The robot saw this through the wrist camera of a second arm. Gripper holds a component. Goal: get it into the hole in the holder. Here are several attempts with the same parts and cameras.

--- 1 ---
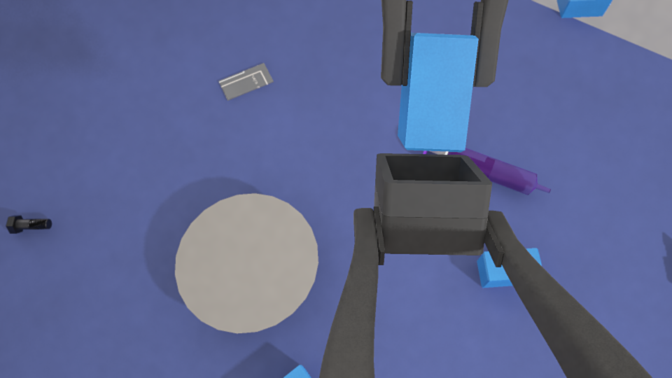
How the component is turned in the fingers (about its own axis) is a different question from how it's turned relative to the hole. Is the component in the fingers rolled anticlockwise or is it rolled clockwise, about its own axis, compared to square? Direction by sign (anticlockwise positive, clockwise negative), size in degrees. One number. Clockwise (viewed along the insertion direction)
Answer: 0
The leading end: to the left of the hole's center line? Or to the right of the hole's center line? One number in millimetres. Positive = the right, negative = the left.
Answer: -1
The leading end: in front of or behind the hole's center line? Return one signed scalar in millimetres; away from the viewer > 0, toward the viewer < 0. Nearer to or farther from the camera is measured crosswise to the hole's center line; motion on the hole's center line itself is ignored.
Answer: 7
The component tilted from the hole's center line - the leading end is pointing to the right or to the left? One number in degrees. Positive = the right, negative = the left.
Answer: -1
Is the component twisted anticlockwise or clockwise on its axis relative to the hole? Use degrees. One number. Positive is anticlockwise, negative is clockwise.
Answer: 0
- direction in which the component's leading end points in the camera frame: [-0.04, 0.95, 0.30]
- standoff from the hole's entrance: 6 mm

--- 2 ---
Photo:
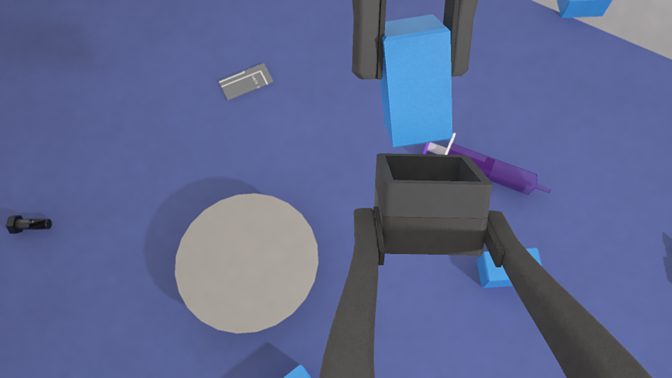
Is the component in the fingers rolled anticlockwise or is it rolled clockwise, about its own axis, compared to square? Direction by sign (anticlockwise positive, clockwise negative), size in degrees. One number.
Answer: -18
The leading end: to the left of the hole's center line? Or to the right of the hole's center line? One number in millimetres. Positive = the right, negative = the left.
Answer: -5
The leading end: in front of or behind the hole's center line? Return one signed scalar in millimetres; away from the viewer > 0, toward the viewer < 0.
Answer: 9
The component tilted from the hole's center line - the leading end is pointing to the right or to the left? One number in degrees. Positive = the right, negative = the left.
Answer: 7
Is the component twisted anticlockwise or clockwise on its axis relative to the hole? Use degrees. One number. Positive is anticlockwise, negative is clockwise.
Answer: 3
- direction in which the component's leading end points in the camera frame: [0.14, 0.84, 0.52]
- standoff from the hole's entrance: 10 mm

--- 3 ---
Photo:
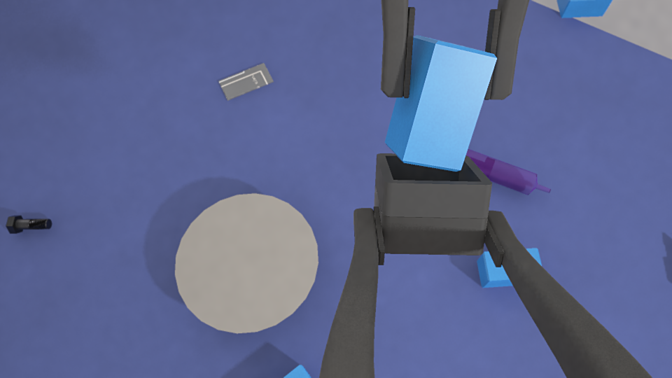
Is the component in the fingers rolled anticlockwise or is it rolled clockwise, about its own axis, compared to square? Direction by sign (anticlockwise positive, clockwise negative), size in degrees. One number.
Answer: 11
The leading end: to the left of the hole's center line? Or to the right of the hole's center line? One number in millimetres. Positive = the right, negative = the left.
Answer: -3
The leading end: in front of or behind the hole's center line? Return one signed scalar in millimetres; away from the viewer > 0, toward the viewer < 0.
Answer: -4
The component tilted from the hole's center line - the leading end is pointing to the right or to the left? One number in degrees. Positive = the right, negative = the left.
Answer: -11
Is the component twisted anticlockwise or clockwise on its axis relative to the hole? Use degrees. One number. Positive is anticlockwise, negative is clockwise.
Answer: 11
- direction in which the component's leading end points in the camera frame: [-0.22, 0.92, 0.32]
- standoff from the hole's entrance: 4 mm

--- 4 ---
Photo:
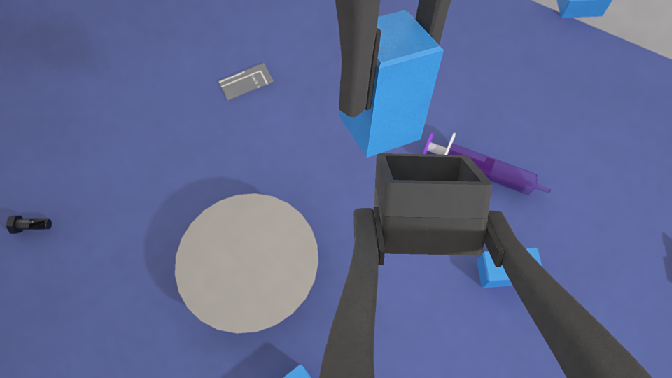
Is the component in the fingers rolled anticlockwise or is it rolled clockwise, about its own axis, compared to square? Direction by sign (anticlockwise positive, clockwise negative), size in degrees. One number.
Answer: -21
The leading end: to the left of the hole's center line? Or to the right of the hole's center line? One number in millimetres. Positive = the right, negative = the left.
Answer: -18
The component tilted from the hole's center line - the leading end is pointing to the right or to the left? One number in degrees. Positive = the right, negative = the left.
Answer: -6
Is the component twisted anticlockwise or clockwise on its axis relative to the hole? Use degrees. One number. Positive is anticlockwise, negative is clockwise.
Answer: 26
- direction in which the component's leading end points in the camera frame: [-0.04, 0.61, 0.79]
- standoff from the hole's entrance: 12 mm

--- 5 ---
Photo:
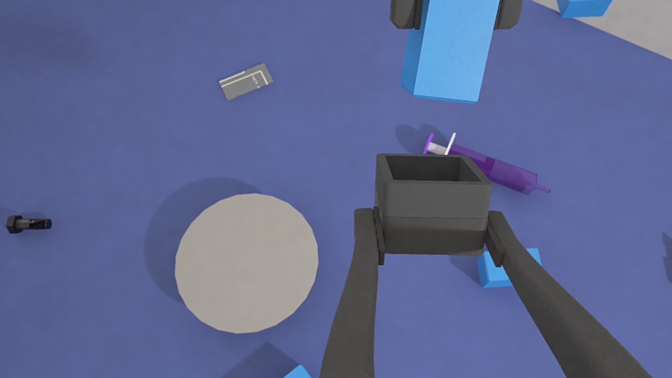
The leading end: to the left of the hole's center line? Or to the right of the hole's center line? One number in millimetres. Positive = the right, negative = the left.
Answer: 0
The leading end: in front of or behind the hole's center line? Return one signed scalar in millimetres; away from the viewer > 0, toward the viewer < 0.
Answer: -2
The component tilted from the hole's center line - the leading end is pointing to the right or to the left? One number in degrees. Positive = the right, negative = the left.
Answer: -6
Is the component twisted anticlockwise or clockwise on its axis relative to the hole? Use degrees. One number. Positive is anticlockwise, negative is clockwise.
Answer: 5
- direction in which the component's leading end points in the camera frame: [-0.12, 0.93, 0.34]
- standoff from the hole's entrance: 25 mm

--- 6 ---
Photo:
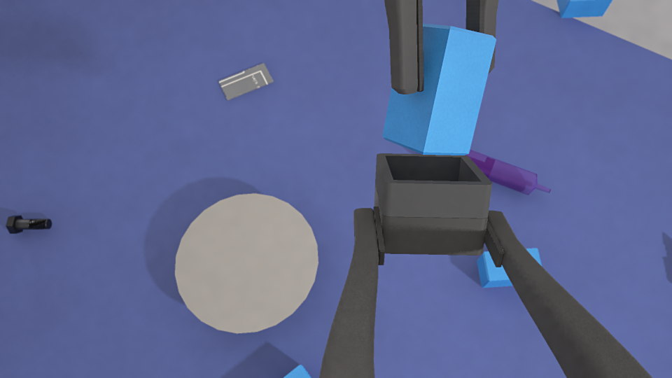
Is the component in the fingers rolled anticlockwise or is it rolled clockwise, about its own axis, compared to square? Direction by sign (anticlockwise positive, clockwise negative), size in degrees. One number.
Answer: -2
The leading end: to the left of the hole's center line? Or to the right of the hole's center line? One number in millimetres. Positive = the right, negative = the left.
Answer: -2
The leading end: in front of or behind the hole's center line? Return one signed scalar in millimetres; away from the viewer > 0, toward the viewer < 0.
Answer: -6
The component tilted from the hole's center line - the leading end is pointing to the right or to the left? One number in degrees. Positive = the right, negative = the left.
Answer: -7
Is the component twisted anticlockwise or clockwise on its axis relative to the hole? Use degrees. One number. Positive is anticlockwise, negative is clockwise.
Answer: 33
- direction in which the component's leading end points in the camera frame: [-0.16, 0.95, 0.27]
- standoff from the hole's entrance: 8 mm

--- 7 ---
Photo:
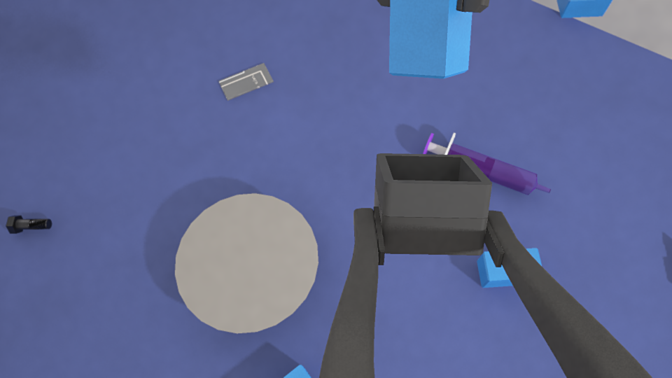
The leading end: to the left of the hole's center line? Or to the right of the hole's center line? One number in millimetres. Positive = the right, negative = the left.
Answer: -3
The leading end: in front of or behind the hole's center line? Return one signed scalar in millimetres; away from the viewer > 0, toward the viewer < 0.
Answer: 11
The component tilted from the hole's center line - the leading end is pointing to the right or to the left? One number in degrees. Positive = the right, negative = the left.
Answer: 2
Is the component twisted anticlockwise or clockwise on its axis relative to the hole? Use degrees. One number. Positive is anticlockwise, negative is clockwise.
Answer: -35
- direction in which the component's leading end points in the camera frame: [0.02, 0.94, 0.34]
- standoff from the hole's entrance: 30 mm

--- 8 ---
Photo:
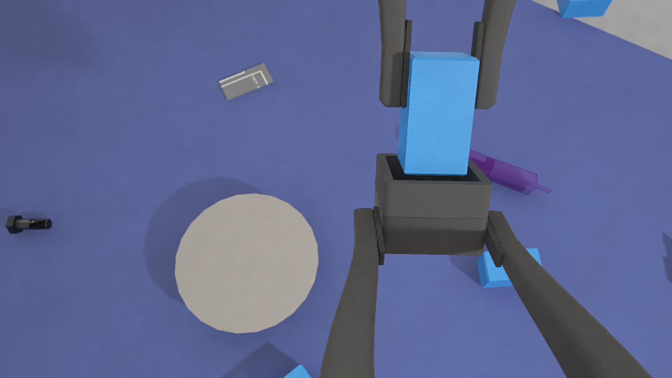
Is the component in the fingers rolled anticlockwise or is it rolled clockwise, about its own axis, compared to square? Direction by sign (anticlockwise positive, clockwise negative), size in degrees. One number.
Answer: 0
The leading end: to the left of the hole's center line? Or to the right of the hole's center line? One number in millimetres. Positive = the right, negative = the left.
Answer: 0
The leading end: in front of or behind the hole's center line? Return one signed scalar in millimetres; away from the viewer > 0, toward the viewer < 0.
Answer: 0
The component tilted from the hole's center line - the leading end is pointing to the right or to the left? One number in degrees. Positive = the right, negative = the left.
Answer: 0
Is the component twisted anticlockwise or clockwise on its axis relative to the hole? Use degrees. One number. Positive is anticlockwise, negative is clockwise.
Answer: 0
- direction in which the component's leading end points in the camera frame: [-0.02, 0.94, 0.34]
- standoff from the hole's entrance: 0 mm
